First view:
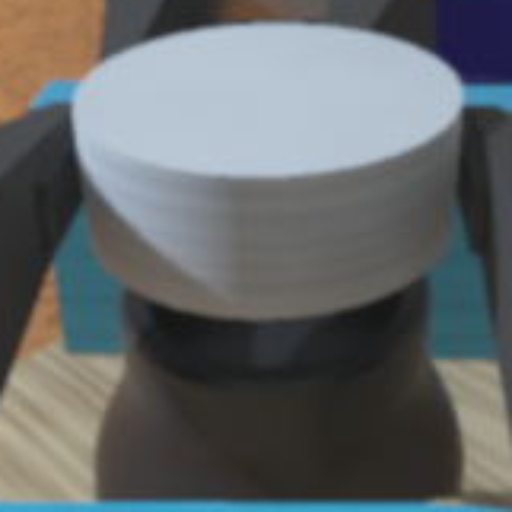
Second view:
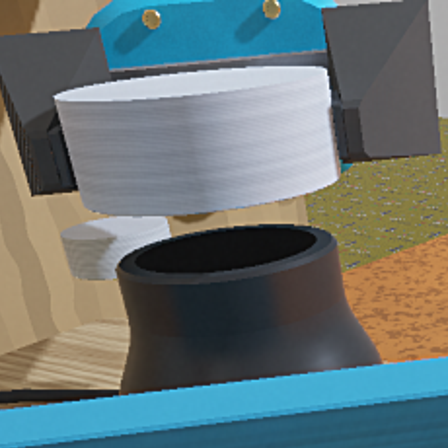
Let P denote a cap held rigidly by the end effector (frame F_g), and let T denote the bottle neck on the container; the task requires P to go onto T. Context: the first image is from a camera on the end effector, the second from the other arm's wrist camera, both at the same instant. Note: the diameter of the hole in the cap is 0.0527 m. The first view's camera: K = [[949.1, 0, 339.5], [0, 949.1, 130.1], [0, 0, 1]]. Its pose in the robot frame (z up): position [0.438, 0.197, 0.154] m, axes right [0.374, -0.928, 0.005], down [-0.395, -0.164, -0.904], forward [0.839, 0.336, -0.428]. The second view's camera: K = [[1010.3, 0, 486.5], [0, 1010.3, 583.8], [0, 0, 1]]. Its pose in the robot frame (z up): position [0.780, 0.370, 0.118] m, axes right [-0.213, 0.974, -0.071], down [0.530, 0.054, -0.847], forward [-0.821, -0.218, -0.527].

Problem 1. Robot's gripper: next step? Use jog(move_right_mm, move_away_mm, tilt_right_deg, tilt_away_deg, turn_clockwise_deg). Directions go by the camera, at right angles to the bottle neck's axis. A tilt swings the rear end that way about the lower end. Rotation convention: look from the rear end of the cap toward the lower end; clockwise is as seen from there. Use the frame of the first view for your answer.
jog(0.0, -0.3, 0, 0, 0)
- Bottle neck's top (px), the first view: (275, 283)
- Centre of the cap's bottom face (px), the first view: (273, 211)
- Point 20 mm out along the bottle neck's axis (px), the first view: (272, 177)
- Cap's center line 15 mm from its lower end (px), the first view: (271, 126)
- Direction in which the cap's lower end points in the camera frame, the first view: [0.00, 0.90, 0.43]
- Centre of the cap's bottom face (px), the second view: (214, 187)
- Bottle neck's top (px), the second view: (227, 248)
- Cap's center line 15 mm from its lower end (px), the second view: (200, 115)
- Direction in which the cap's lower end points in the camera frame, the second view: [0.07, 0.85, 0.53]
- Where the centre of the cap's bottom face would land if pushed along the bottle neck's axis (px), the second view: (227, 249)
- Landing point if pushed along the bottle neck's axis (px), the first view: (275, 282)
